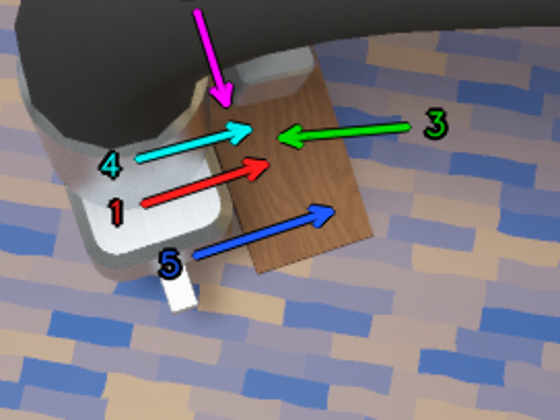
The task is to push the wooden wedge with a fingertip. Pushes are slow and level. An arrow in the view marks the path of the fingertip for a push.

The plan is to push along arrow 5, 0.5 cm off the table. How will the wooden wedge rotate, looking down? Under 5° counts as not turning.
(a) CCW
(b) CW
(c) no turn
a
